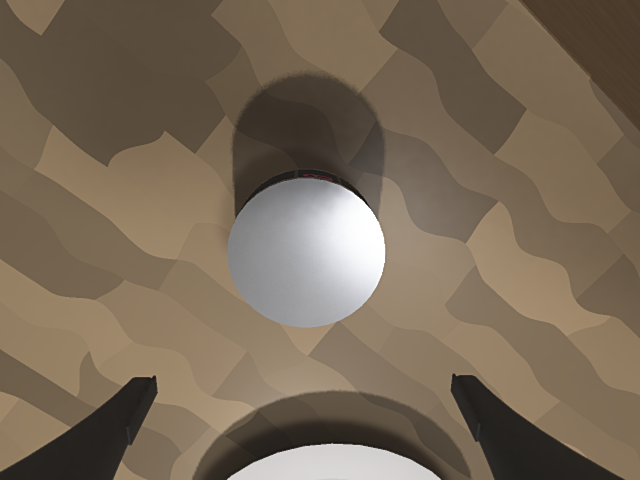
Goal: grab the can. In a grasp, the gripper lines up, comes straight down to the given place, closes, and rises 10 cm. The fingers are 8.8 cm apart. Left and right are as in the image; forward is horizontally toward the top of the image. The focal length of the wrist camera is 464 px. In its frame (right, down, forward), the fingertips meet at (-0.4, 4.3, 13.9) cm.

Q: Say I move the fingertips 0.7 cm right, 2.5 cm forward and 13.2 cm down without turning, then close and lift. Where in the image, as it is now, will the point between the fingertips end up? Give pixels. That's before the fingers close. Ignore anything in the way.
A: (318, 202)

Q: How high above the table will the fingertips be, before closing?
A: 1.9 cm

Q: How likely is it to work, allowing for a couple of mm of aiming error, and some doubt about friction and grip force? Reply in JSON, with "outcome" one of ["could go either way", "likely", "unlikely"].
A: {"outcome": "unlikely"}
